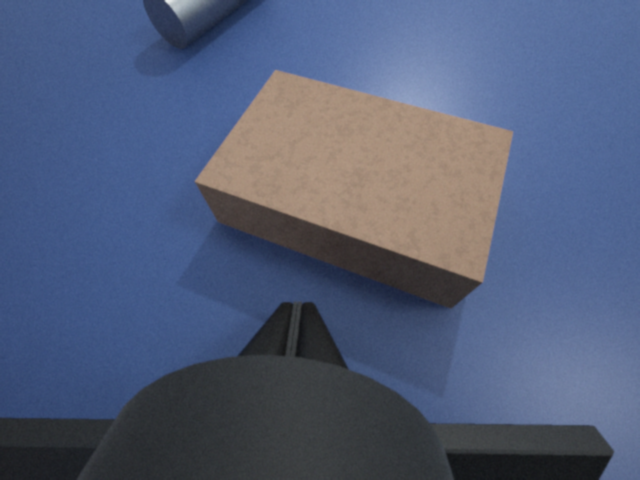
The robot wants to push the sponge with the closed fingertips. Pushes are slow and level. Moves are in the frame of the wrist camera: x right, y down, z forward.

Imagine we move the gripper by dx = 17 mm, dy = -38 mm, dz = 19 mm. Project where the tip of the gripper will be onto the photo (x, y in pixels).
[343, 211]

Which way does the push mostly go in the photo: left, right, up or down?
up

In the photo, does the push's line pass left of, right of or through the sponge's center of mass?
Through it

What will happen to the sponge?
It slides along with almost no turn.

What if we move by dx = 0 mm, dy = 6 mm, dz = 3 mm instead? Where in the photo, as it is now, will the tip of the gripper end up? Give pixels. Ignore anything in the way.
[299, 331]

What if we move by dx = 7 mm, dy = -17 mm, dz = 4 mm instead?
[317, 265]
